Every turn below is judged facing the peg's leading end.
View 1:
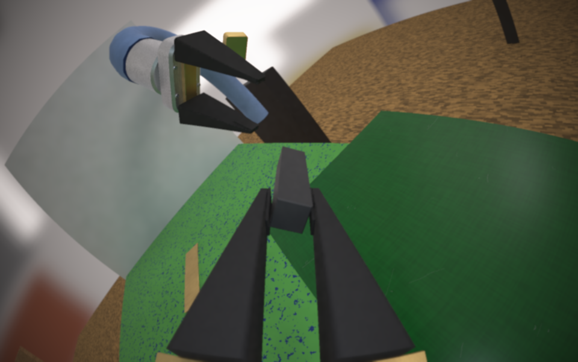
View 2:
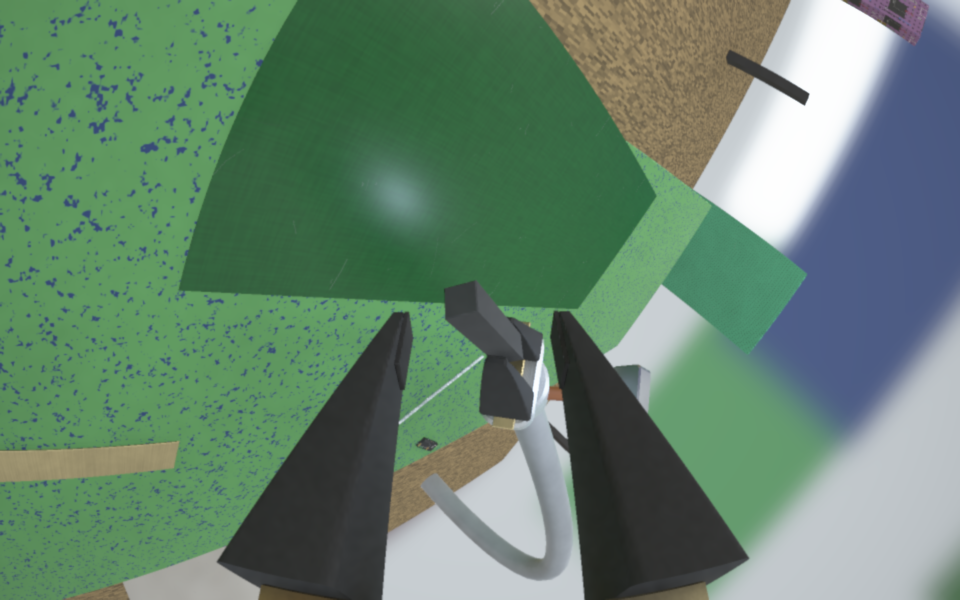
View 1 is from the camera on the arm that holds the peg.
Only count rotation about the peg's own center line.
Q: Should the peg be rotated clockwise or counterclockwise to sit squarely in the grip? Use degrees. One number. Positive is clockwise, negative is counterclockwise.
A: 15.5

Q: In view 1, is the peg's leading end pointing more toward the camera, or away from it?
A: away
